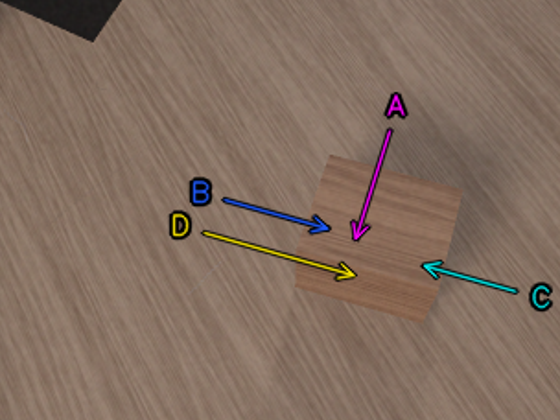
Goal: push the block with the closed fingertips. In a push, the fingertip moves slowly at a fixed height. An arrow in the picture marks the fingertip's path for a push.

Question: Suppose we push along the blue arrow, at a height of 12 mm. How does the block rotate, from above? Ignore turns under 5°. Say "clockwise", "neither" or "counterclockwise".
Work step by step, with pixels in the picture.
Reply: The push goes from (224, 200) to (327, 228).
In the picture, it goes mostly right.
The center of mass is at (376, 239).
The push's line passes through the center of mass.
Pushing right, through the center of mass, slides it with almost no turn.
Answer: neither
